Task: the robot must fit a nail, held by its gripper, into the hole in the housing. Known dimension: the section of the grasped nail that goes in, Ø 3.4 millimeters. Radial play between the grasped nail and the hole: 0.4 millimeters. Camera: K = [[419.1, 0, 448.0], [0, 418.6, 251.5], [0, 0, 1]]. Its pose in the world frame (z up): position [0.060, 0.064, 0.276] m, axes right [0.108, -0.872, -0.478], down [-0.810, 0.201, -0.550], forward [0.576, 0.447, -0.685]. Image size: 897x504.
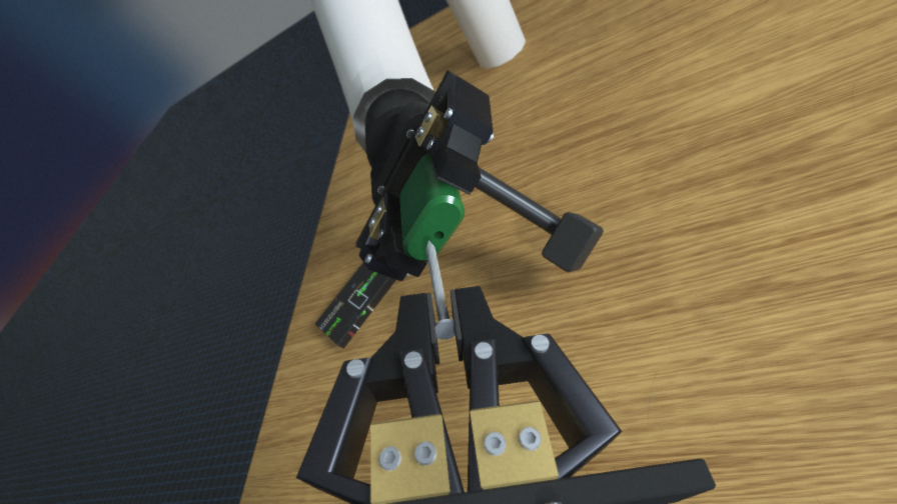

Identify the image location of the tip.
(428,241)
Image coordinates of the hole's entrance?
(438,235)
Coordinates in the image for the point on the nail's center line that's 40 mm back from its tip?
(442,314)
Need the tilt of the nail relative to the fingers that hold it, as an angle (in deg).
16.3°
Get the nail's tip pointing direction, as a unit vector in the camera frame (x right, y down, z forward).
[-0.14, -0.58, 0.80]
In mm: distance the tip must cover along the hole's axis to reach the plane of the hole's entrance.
11 mm
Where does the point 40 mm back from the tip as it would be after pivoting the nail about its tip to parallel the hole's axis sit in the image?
(440,316)
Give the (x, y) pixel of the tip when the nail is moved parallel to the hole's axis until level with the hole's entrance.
(426,225)
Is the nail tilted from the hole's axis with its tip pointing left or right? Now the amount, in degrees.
Left, 1.4°
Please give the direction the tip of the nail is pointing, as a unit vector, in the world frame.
[0.92, 0.37, -0.16]
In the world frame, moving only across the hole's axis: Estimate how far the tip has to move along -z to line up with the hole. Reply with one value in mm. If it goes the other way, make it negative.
7
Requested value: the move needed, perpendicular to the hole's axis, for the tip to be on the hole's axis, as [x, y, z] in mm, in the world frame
[-0.5, -1.8, -7.1]
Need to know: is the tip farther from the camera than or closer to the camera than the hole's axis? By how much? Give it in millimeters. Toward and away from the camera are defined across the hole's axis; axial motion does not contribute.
Closer, 6 mm
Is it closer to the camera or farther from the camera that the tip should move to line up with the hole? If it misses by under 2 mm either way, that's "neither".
Farther
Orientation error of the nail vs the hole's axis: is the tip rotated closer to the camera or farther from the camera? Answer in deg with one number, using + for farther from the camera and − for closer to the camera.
1.0
